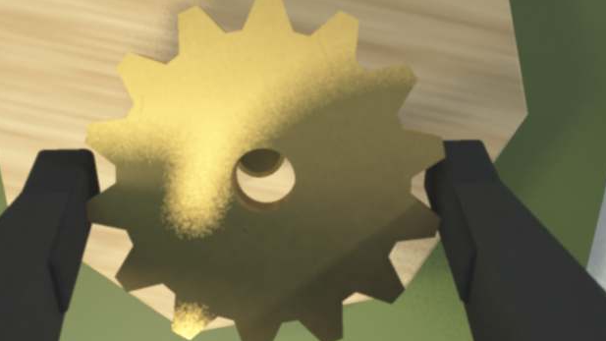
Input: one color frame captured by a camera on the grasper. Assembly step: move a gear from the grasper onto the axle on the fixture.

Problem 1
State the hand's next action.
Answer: Tilt the gear's back end 4 degrees up in the image, pivoting on its leading end. Move the gear 1.5 mm left and 3.7 mm up in the image. Then guide it straight on.
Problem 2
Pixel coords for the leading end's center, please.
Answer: (266, 172)
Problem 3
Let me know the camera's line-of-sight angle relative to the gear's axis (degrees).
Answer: 7
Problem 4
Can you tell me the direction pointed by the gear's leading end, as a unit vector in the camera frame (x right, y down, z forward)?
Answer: [0.03, -0.14, 0.99]
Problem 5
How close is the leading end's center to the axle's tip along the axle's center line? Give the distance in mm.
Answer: Hard to tell from nearly end-on: about 0 to 10 mm. A look from the side would help.
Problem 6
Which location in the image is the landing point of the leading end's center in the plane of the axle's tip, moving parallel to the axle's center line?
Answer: (267, 171)
